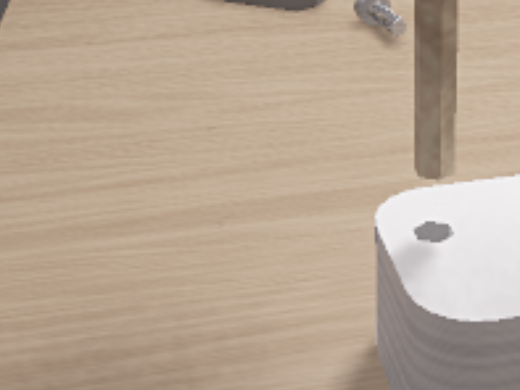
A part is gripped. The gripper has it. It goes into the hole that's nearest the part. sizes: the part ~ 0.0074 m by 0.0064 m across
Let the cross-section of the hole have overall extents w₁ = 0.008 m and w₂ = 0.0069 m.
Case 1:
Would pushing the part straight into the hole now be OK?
Yes. It's lined up and straight, so guide it straight in.
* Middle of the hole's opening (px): (433, 231)
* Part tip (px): (434, 170)
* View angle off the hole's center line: 59°
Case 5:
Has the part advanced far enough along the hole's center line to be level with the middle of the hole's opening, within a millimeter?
No
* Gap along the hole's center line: 12.5 mm
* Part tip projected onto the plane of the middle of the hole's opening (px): (433, 231)
